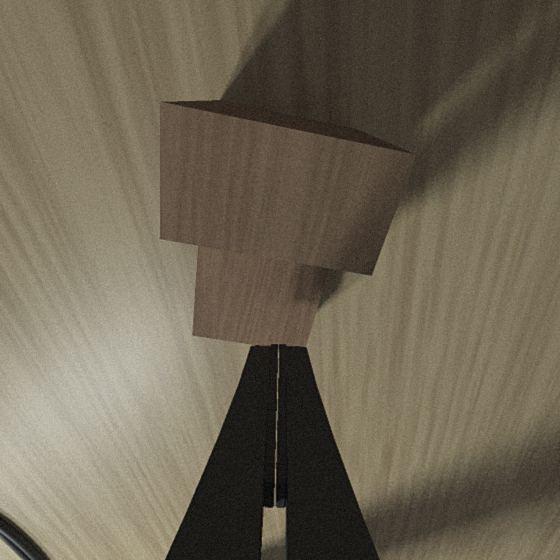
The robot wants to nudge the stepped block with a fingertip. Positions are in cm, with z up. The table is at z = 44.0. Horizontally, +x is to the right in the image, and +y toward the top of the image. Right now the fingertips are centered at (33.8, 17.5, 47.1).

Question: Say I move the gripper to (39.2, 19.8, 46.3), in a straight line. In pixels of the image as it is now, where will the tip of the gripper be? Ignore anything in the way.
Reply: (460, 280)

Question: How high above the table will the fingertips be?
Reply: 2.3 cm

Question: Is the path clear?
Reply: Yes

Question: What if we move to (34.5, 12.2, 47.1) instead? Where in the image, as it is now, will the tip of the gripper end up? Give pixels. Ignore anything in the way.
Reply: (297, 458)

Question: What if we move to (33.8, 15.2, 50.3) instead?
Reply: (276, 505)

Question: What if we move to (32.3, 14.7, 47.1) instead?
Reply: (238, 414)

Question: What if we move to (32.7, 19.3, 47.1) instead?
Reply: (240, 309)

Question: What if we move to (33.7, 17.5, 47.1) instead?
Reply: (277, 356)

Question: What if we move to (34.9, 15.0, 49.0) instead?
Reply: (314, 459)
